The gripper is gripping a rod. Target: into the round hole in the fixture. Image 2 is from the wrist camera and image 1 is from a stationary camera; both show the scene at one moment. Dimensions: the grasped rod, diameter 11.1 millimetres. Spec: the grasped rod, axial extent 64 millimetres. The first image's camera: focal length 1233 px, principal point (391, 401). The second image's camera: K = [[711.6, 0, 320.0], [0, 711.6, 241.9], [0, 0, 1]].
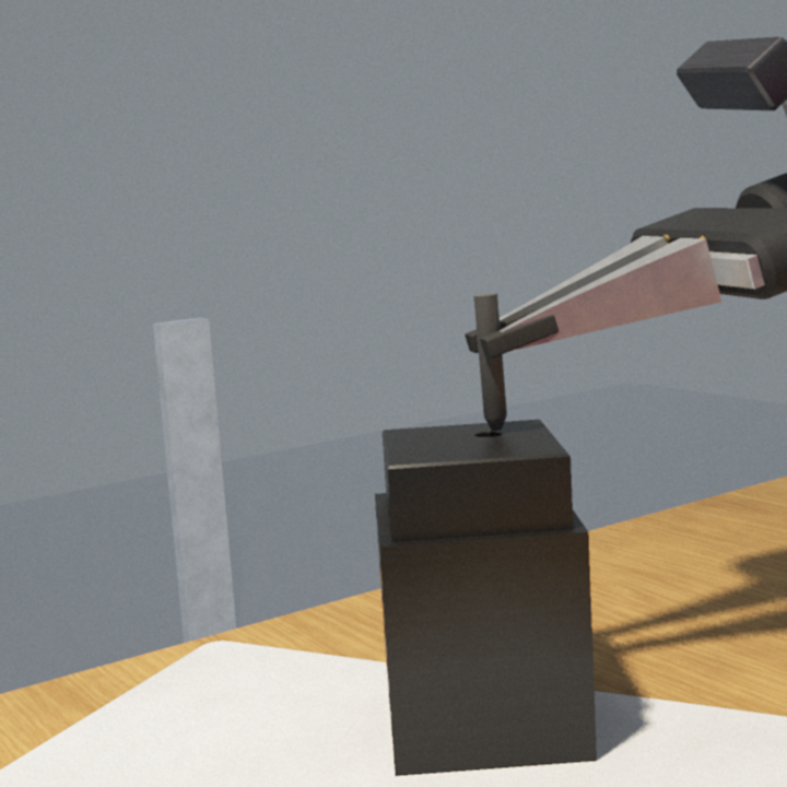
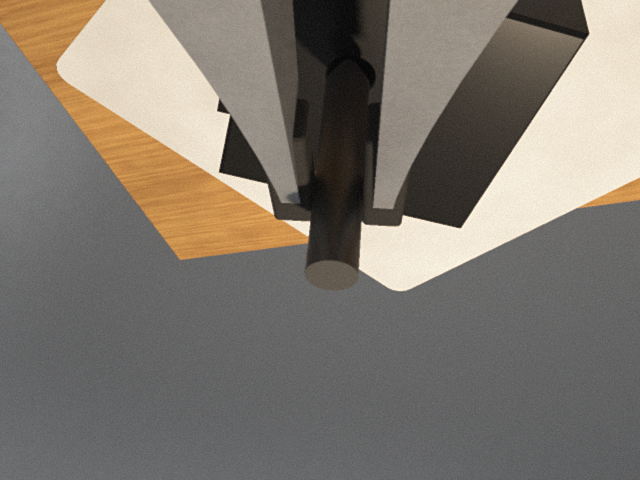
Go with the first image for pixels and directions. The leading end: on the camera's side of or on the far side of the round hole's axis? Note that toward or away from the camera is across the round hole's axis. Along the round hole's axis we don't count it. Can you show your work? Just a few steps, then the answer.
The first image: leading end at (496, 429), round hole at (488, 434)
The second image: leading end at (348, 67), round hole at (350, 76)
Let g be the gap along the axis, d the offset away from the first image's camera, and s the offset to the right in the first image
s ≈ 3.9 mm
In the first image it looks 2.1 mm out along the axis: 0.98 g + 0.21 d = 2.1
In the second image it looks -0.6 mm across the axis (right is positive): -0.95 d + 0.31 s = -0.6
Solving: g = 1.7 mm, d = 1.9 mm
Final answer: far side
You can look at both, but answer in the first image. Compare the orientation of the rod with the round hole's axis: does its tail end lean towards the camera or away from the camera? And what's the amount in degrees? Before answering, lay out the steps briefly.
If it were straight, the rod would be seen about 78° from end-on
It's seen about 77° from end-on
Its tail end leans 78 - 77 = 1° towards the camera, so its leading end points away from the camera
Final answer: 1° towards
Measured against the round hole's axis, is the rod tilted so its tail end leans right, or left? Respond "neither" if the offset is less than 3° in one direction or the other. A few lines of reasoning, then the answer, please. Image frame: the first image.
Leading end at (496, 429)
50 mm back along its center line: (488, 325)
If it were straight, that would be at (491, 324)
The difference has a component of 3.5 px left
At about 2.16 px/mm, that's 3.5 / 2.16 = 1.6 mm
Its tail end leans asin(1.6 / 50) = 2° that way, so its leading end points right
Final answer: neither
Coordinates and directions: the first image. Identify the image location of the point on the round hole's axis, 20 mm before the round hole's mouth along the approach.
(486, 392)
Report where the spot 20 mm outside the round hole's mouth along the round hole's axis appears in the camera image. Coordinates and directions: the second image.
(345, 128)
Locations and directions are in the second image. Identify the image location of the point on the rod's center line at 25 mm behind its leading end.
(343, 137)
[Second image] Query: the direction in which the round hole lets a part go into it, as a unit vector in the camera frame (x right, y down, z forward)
[0.09, -0.78, 0.61]
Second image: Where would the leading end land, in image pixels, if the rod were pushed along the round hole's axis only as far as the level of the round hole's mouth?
(349, 63)
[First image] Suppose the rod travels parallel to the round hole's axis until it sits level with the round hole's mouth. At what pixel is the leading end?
(496, 433)
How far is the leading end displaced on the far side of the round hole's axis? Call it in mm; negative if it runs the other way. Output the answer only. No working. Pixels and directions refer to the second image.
-4.3
